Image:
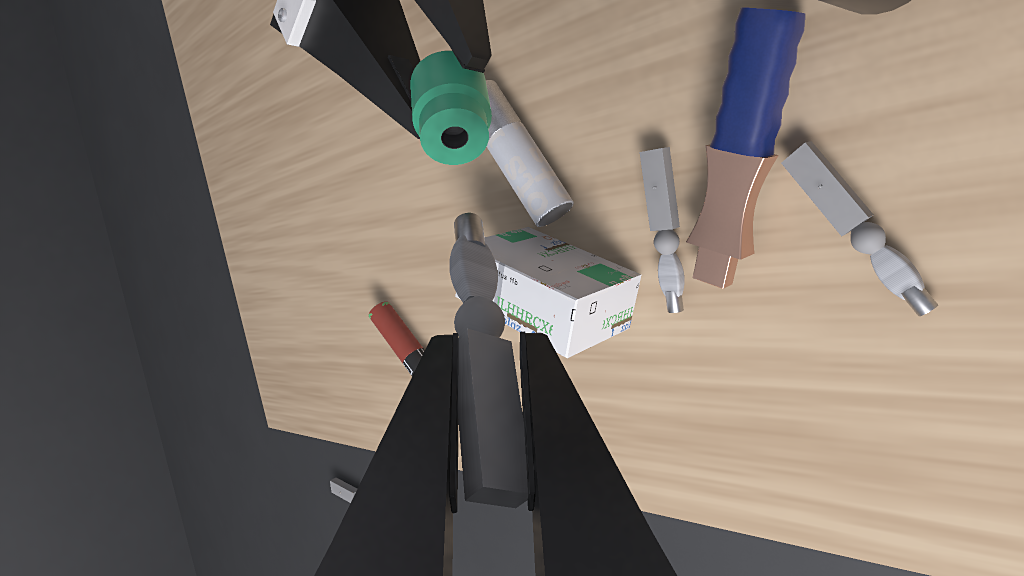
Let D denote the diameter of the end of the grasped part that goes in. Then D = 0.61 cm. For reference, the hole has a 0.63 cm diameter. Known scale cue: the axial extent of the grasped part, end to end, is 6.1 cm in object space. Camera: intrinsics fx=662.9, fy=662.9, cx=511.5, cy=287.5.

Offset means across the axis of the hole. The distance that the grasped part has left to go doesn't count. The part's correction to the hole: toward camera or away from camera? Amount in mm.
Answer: Toward camera, 0.9 mm.

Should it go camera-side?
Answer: Yes.

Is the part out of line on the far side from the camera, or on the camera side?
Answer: On the far side from the camera, 0.9 mm.
